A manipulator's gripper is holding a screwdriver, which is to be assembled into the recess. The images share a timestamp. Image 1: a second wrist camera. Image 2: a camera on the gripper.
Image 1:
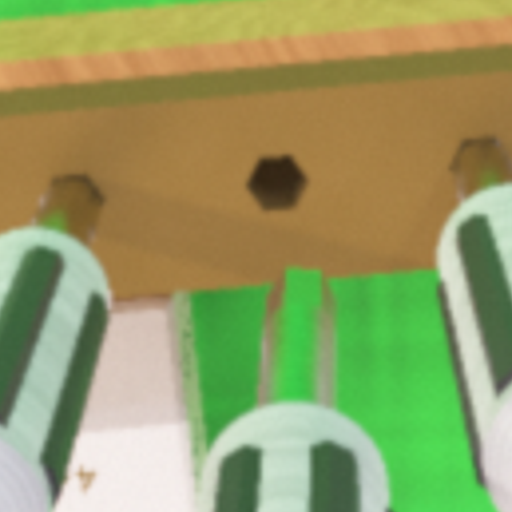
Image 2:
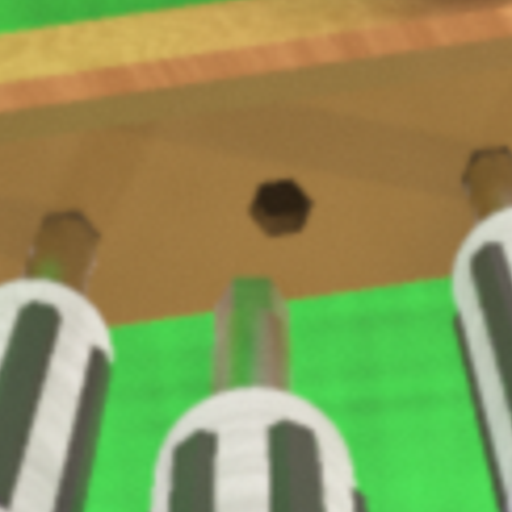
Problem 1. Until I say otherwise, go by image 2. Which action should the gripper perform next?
Twist the screwdriver 9° anticlockwise, as seen from its rear end. Move the screwdriver 2.5 mm to the right and 1.2 mm further from the camera. Then guide it straight in.
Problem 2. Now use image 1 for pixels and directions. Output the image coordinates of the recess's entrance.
[277, 183]
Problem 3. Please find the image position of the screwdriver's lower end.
[301, 296]
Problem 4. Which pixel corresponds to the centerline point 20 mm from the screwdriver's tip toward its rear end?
[298, 383]
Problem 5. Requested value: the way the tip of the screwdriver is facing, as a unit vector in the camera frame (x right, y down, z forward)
[-0.01, -0.21, 0.98]
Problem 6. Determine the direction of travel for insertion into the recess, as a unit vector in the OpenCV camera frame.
[-0.03, -0.17, 0.98]
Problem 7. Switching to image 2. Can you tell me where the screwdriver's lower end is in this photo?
[251, 306]
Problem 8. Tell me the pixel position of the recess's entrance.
[280, 207]
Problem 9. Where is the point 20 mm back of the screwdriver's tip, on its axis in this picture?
[252, 385]
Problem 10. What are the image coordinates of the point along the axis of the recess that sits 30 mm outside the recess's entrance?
[281, 308]
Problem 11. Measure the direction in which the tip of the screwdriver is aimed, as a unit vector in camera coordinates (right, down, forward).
[-0.04, -0.14, 0.99]
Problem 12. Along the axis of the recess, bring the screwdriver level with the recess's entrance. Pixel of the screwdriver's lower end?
[254, 195]
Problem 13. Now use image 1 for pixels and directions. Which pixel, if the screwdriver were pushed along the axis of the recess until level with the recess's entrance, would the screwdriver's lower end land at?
[301, 196]
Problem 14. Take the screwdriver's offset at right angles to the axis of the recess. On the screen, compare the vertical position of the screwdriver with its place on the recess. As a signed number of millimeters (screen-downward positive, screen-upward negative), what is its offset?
+1.4 mm
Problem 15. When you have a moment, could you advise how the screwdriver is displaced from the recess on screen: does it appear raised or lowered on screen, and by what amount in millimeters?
Lowered, 1.4 mm
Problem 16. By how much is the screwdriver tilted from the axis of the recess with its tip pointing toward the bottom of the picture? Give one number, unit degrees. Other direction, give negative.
-2
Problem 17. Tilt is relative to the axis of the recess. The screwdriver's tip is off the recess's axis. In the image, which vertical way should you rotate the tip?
Down
